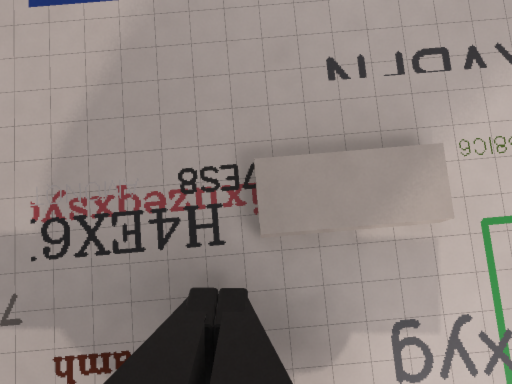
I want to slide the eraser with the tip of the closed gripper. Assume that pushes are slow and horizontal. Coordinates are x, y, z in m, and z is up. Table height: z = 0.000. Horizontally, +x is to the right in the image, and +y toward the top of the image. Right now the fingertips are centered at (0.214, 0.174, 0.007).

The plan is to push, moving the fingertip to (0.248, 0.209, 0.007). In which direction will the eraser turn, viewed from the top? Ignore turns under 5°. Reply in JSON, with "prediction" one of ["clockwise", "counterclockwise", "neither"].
{"prediction": "clockwise"}
